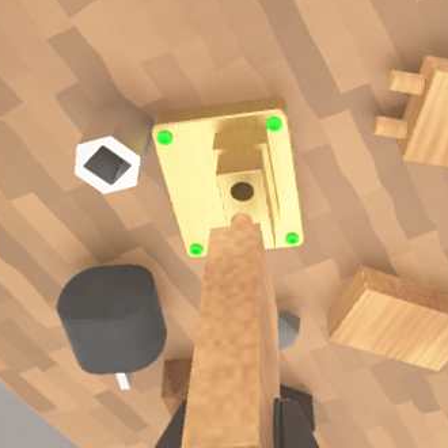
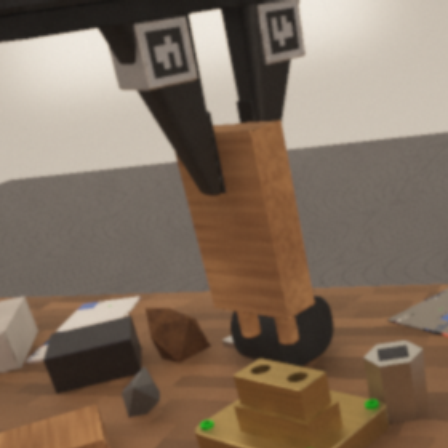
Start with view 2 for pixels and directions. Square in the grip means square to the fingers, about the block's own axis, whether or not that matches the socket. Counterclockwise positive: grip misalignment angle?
+8°

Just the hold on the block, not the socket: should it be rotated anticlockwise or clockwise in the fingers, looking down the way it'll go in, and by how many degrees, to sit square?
Clockwise, 8°

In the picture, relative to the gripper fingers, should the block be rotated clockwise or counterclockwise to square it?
It should be rotated clockwise.
